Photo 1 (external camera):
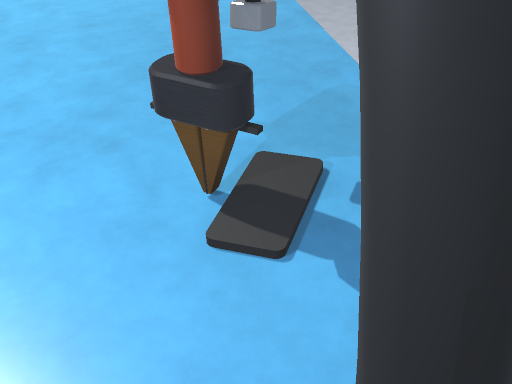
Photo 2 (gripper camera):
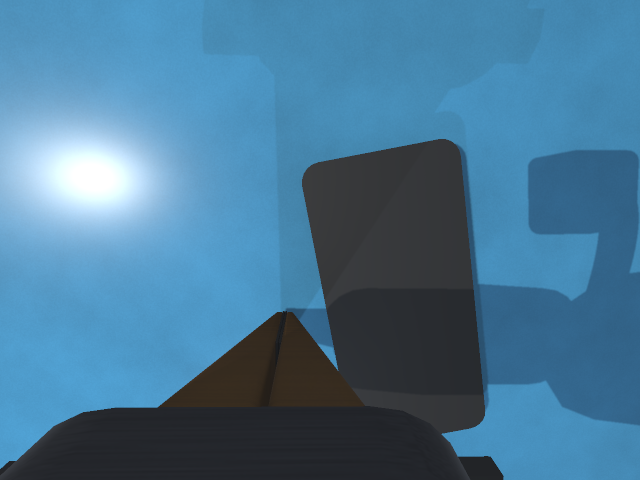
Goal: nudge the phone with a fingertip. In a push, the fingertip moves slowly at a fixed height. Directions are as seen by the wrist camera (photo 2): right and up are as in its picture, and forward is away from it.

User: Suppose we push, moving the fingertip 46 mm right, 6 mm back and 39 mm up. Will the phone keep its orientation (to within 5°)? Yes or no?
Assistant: No
